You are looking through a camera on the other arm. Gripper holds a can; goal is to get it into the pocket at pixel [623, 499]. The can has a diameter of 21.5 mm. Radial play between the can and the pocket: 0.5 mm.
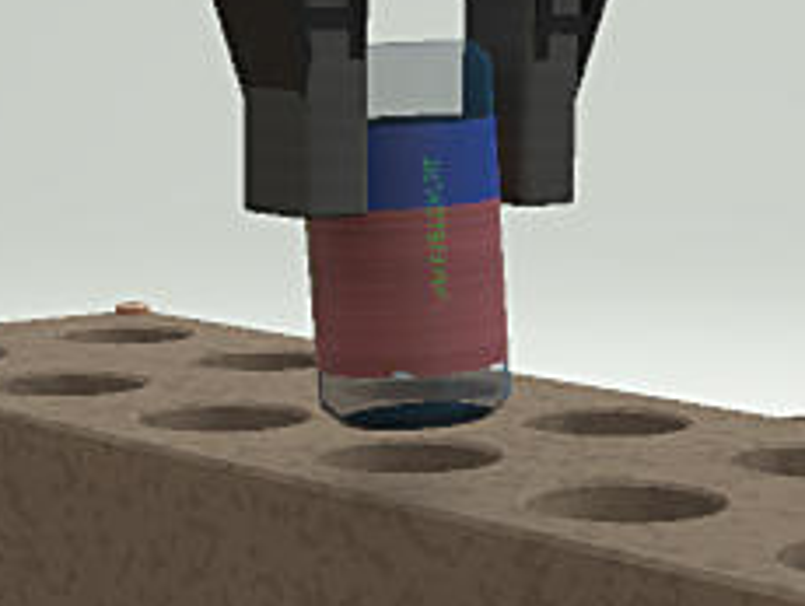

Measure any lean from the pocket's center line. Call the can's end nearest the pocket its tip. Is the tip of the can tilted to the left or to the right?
The tip is tilted to the right.
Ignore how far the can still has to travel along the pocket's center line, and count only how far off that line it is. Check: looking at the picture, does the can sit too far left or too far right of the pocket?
Too far left
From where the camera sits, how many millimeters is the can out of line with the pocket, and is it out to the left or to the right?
23 mm, to the left
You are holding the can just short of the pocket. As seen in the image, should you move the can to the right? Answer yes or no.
Yes
